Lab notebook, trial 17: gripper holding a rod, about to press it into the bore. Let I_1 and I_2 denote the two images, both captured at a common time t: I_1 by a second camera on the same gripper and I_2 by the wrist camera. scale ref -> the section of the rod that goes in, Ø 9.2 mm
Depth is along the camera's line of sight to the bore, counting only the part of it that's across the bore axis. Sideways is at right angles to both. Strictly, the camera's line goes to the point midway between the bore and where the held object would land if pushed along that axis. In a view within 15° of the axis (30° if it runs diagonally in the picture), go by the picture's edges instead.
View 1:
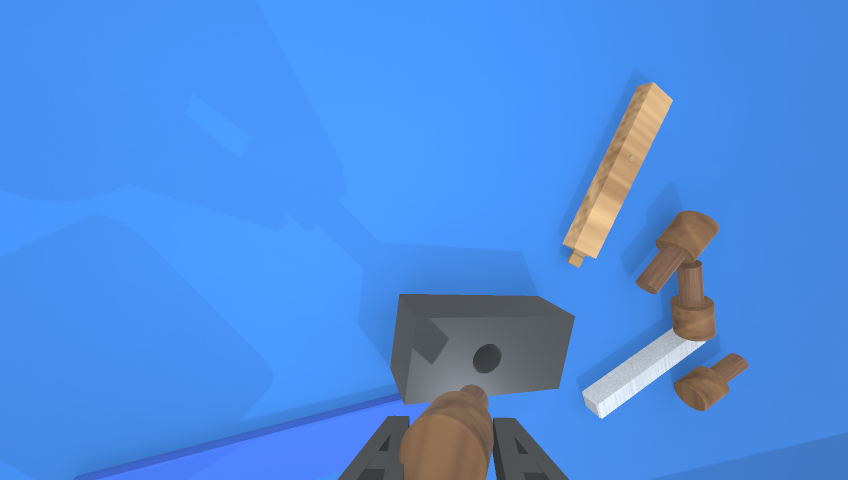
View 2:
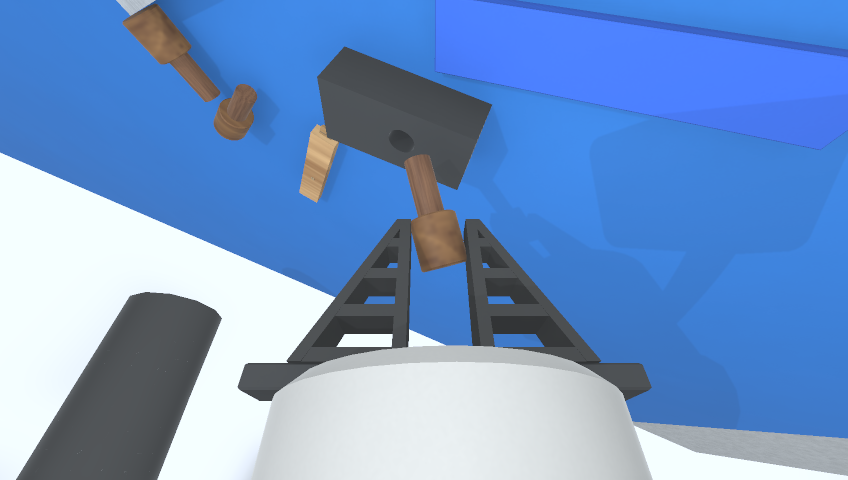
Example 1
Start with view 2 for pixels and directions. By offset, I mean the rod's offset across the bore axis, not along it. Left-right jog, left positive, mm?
8.2 mm

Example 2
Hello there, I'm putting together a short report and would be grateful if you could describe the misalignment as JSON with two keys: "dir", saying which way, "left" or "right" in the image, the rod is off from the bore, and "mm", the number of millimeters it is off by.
{"dir": "right", "mm": 8.2}

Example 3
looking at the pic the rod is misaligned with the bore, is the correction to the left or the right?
to the left

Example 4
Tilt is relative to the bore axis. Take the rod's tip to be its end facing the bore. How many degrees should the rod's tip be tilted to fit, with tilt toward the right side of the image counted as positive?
41°

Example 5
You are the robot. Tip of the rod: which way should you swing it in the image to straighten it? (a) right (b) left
a

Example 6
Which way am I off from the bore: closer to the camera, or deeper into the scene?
Closer to the camera.

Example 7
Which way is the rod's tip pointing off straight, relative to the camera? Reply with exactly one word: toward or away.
toward

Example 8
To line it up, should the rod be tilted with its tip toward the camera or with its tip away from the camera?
Tilt it 10° with its tip away from the camera.
